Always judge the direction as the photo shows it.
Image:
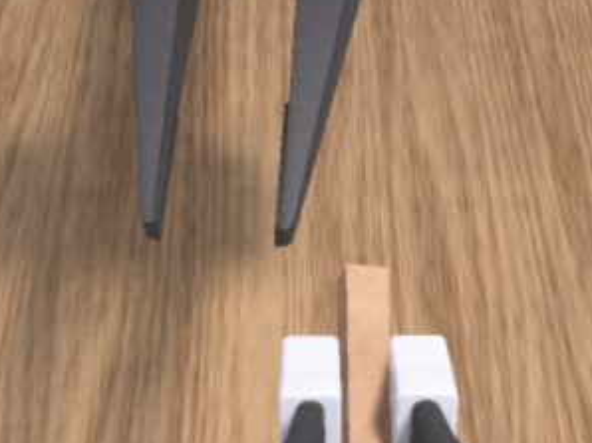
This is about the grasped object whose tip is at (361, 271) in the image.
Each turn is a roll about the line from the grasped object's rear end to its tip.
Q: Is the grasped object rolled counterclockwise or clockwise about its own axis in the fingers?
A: Clockwise
